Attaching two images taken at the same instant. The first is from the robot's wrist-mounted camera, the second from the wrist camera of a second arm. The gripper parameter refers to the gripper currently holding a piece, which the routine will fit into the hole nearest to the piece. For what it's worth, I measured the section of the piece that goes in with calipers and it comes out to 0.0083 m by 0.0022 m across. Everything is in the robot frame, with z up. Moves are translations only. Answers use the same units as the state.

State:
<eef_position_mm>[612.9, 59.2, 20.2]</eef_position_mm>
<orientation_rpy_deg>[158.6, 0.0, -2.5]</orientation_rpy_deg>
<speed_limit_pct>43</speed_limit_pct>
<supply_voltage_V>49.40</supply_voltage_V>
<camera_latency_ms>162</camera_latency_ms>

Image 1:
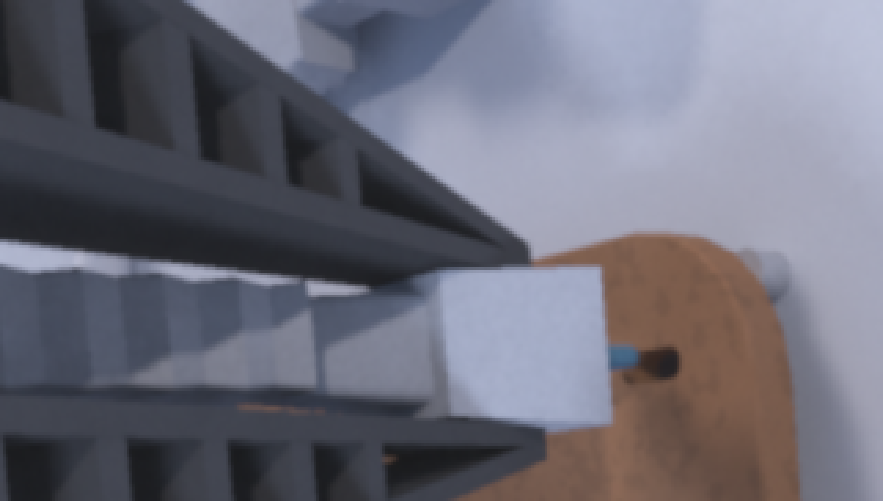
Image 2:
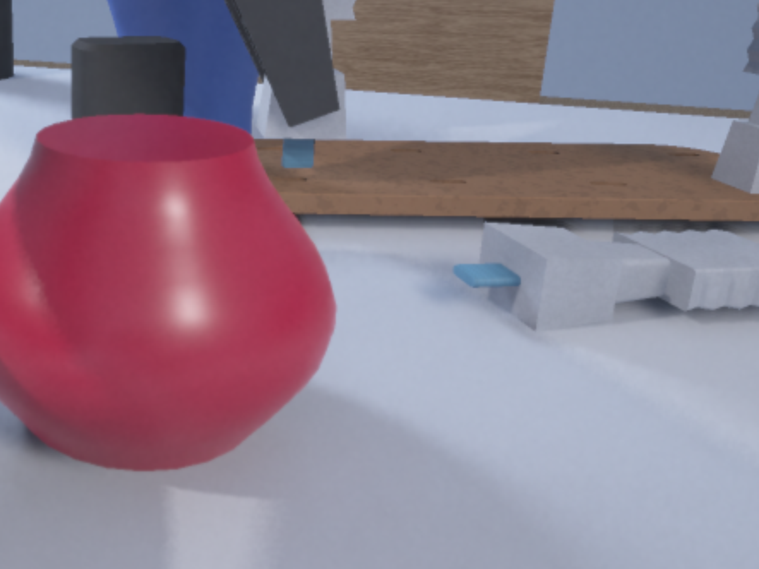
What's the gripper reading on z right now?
20.2
